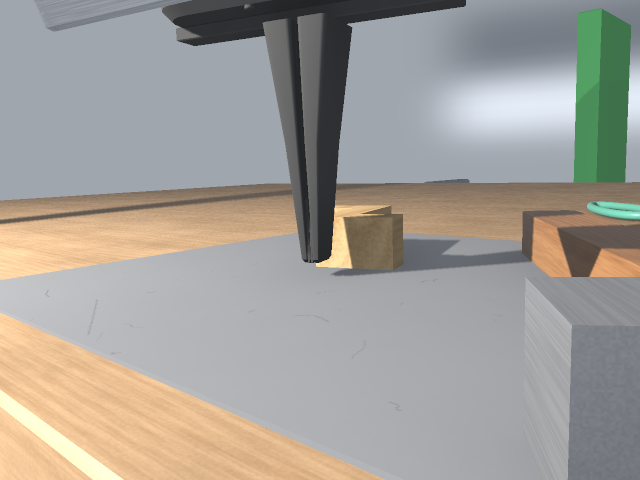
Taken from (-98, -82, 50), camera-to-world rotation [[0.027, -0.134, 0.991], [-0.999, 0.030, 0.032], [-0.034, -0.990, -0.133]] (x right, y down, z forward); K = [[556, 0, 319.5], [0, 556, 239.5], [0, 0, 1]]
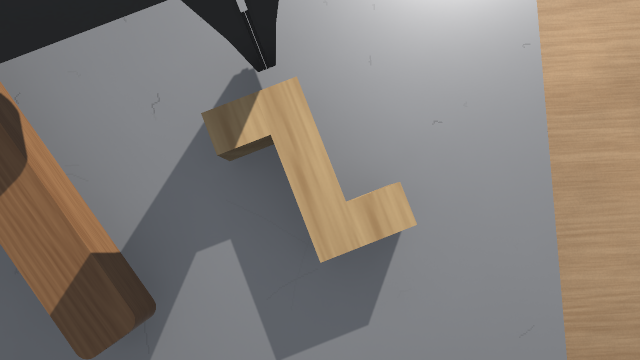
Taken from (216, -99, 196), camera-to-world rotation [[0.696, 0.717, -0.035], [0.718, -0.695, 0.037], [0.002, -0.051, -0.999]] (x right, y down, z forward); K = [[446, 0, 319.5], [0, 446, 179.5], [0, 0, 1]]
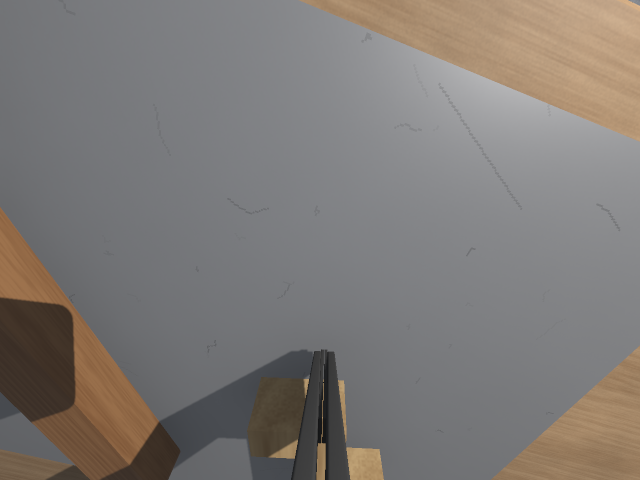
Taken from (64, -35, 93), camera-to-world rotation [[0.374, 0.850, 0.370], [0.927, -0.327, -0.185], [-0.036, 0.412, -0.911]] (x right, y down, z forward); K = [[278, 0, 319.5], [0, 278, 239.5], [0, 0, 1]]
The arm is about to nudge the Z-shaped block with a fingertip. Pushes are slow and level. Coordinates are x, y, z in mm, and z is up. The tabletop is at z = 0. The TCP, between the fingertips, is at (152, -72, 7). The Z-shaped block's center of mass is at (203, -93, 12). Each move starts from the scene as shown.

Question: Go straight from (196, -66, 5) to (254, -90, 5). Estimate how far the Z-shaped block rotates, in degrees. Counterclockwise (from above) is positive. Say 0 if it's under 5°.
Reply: -21

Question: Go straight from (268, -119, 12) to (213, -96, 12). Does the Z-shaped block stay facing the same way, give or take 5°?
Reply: Yes

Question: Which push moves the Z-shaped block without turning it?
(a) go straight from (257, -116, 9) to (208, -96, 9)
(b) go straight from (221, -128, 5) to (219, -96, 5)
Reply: (a)
